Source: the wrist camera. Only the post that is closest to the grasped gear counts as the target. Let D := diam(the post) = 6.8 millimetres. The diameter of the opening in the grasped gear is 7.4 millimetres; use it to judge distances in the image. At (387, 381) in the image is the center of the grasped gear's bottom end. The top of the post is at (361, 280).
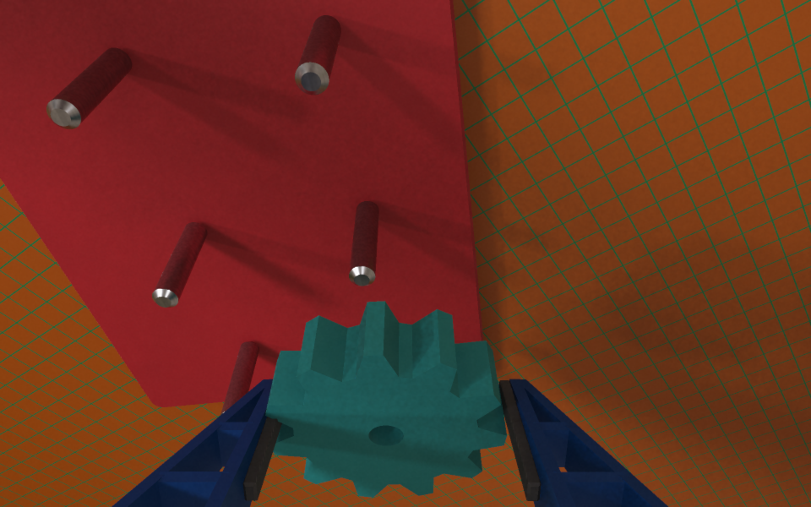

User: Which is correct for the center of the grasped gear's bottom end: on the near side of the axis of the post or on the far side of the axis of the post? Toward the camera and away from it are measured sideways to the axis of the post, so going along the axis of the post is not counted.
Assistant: Far side
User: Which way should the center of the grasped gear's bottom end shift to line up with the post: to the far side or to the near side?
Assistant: Near side
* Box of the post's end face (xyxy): [353, 274, 369, 285]
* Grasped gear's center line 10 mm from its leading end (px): (386, 418)
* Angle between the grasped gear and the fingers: 19 deg
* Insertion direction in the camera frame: [0.00, -0.63, 0.78]
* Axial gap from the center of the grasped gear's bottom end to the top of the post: 26.0 mm
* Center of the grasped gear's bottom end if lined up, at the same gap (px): (355, 358)
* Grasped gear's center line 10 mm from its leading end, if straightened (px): (386, 418)
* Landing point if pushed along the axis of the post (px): (389, 303)
